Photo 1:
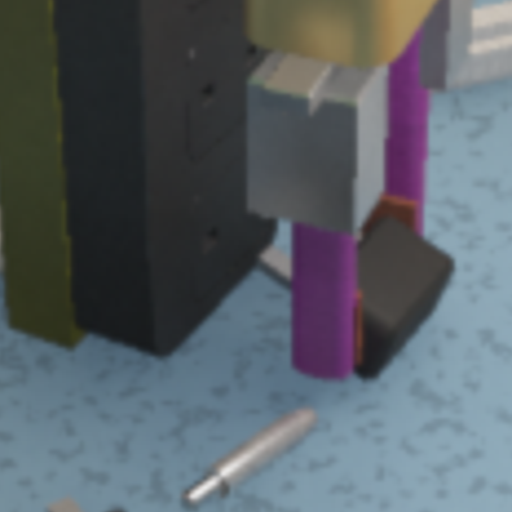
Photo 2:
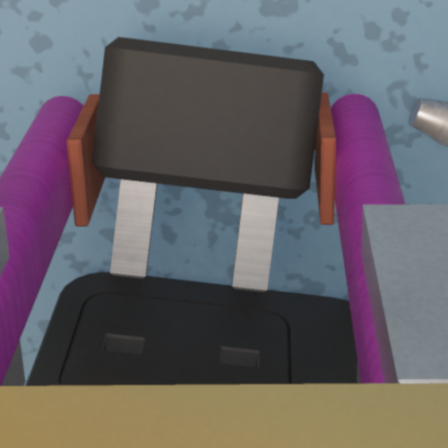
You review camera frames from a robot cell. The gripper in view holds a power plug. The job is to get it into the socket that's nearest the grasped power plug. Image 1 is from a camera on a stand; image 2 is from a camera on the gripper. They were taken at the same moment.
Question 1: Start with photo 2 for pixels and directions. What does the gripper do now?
Swing the power plug's rear end 20° nearer to the camera, pivoting on its leading end. Then push it straight in.
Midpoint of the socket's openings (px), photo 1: (232, 217)
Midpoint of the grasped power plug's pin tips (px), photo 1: (282, 233)
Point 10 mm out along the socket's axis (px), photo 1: (264, 228)
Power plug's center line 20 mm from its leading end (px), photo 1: (345, 276)
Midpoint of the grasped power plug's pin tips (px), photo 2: (189, 281)
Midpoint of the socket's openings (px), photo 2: (181, 350)
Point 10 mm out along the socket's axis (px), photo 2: (187, 305)
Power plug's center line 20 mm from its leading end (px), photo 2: (202, 172)
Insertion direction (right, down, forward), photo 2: [-0.13, 0.91, 0.39]
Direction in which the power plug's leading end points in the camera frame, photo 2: [-0.12, 0.99, 0.05]
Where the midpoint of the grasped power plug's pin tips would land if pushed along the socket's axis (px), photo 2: (181, 350)
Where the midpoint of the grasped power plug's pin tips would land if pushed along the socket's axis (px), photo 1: (232, 216)
